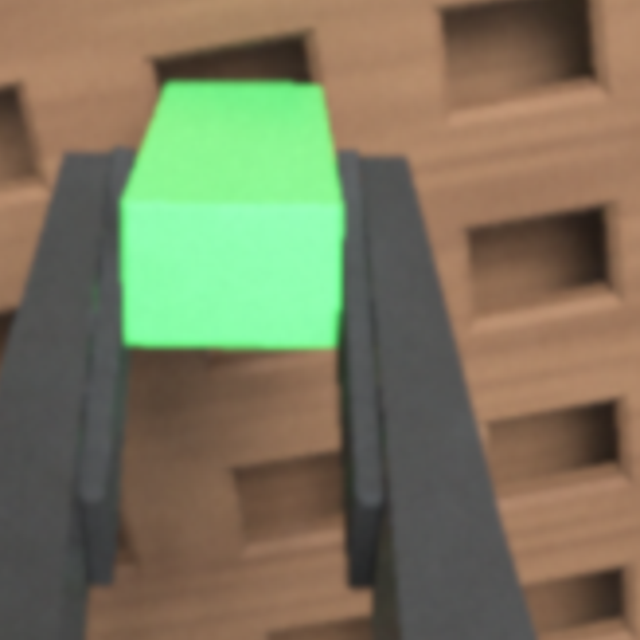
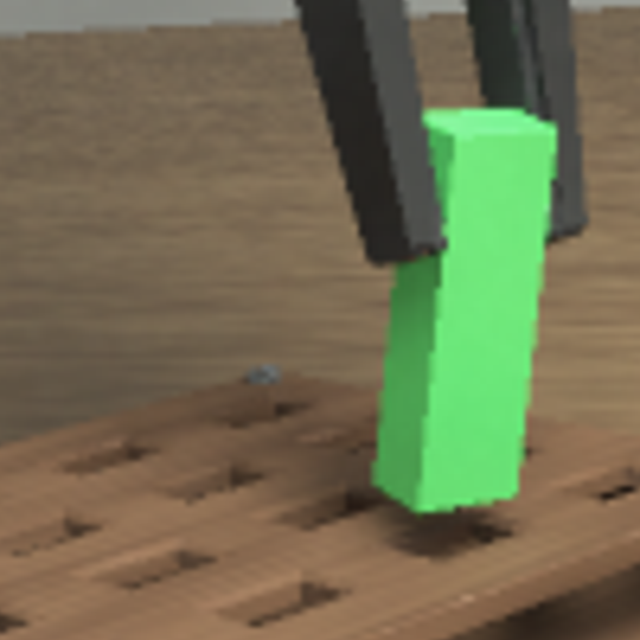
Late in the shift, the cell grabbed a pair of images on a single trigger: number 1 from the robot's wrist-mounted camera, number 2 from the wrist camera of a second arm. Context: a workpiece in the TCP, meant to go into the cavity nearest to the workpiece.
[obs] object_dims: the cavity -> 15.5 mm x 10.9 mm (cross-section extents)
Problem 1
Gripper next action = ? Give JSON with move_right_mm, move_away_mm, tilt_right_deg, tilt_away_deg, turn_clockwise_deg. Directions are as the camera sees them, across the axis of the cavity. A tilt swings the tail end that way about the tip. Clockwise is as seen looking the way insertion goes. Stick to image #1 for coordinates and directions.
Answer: {"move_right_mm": 0.0, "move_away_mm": -1.4, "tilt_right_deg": 3, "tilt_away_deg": 11, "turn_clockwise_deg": -10}
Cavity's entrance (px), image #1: (237, 103)
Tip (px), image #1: (243, 135)
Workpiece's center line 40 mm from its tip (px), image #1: (233, 246)
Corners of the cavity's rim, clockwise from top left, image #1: (151, 66), (306, 38), (322, 139), (171, 166)
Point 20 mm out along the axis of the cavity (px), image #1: (251, 184)
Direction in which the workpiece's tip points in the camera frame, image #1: [0.04, -0.24, 0.97]
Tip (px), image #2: (445, 492)
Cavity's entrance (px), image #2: (456, 534)
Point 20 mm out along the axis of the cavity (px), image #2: (443, 379)
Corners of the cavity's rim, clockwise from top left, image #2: (381, 543), (470, 512), (530, 525), (441, 557)
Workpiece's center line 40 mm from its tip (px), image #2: (476, 183)
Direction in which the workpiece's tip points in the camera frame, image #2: [-0.14, 0.94, 0.32]
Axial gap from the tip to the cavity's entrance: 5 mm
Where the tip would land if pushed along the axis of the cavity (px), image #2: (448, 533)
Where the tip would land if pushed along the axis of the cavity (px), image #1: (240, 115)
